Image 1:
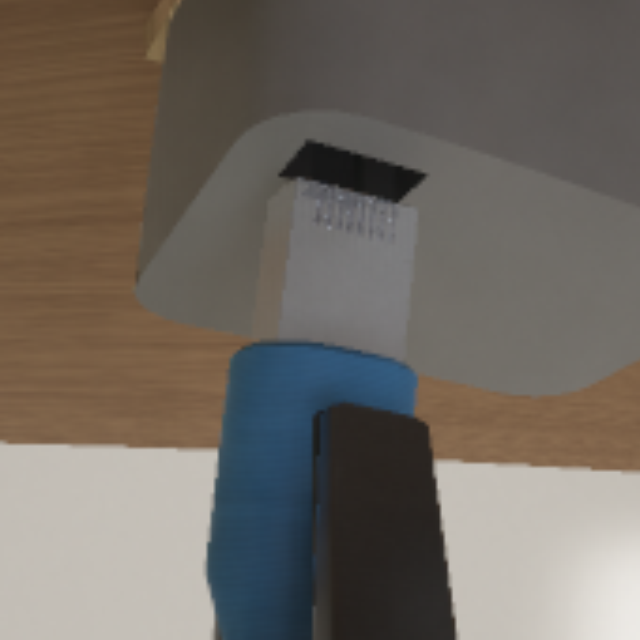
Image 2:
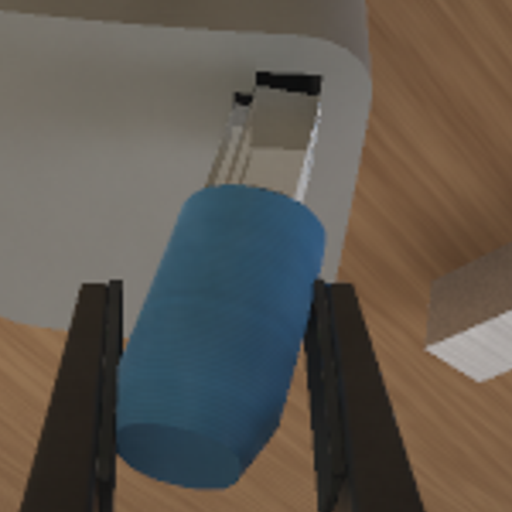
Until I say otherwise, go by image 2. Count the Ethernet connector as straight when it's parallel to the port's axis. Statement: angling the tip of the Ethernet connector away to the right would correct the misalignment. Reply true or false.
false

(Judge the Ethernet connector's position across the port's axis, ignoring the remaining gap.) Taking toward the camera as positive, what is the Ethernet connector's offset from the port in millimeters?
1 mm

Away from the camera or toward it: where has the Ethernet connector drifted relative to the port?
Toward it
